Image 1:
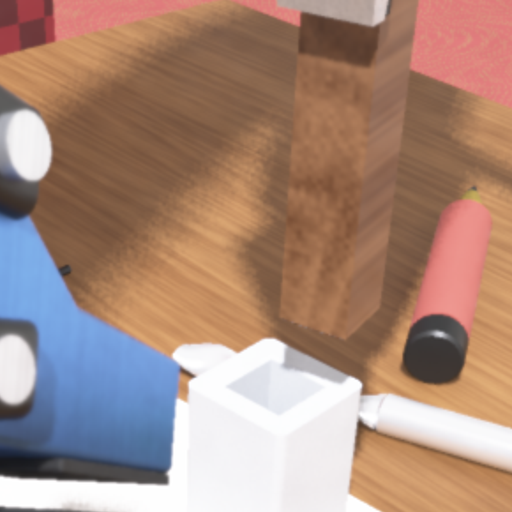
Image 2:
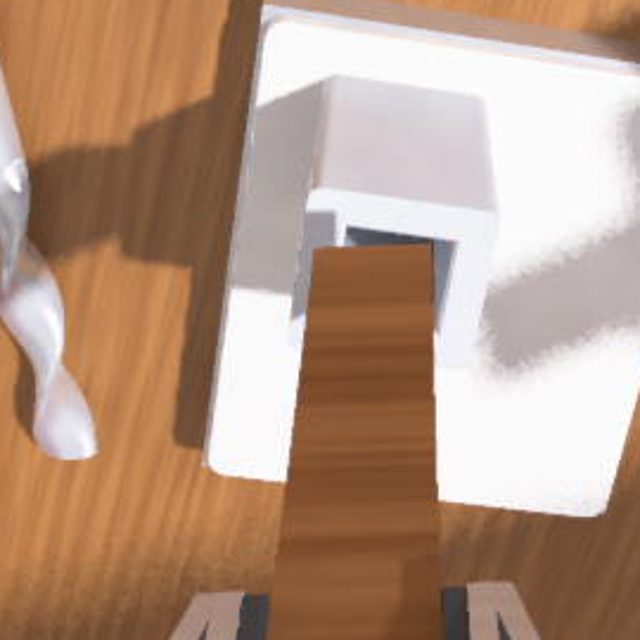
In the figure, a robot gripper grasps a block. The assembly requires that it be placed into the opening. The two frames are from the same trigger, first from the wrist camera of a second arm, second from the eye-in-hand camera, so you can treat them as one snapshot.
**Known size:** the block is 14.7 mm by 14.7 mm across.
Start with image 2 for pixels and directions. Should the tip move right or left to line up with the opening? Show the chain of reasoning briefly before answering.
Tip at (375, 293), opening at (391, 282)
Gap along the axis ≈ 19.4 mm
Pushed straight in, it lands at (378, 219)
Its miss has a component of 15.8 px left
Scale that way ≈ 7.05 px/mm
Offset = 15.8 / 7.05 = 2.2 mm
Answer: Right
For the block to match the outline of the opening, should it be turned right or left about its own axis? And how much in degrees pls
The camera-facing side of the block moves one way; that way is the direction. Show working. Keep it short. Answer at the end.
Across its tip, its midline runs from (322, 294) to (427, 291)
Matched to the opening, that would run from (323, 286) to (426, 299)
So it's rolled about 11° left
Answer: 11° right
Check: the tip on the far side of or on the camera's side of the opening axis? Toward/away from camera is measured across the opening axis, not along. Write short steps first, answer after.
Image 2: tip at (375, 293), opening at (391, 282)
Image 1: tip at (329, 315), opening at (275, 384)
Let g be the gap along the axis, d the offset away from image 2's camera, and s the offset to the right in image 2
s ≈ -2.2 mm
In image 2 it looks 1.4 mm out along the axis: 0.52 g + 0.85 d + 0.01 s = 1.4
In image 1 it looks 14.3 mm out along the axis: 0.83 g + 0.29 d - 0.47 s = 14.3
Solving: g = 19.6 mm, d = -10.3 mm
Answer: Camera's side
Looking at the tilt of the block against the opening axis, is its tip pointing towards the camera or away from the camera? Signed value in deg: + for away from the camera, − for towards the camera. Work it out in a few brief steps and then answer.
Tip at (375, 293)
50 mm back along its center line: (363, 569)
If it were straight, that would be at (363, 569)
The difference has a component of 0.0 px away from the camera
At about 8.04 px/mm, that's 0.0 / 8.04 = 0.0 mm
Its back end leans asin(0.0 / 50) = 0° that way
Answer: 0
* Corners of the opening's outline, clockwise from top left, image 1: (223, 384), (271, 356), (326, 384), (278, 414)
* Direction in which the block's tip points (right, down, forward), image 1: [-0.01, 0.77, 0.64]
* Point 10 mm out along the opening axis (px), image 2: (391, 320)
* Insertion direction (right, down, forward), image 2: [-0.05, -0.42, 0.91]
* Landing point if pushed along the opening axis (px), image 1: (321, 396)
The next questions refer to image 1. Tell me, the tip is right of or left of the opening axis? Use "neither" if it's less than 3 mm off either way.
Right
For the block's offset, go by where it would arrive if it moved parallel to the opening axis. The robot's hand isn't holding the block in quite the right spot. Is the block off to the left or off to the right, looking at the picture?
It's off to the right.
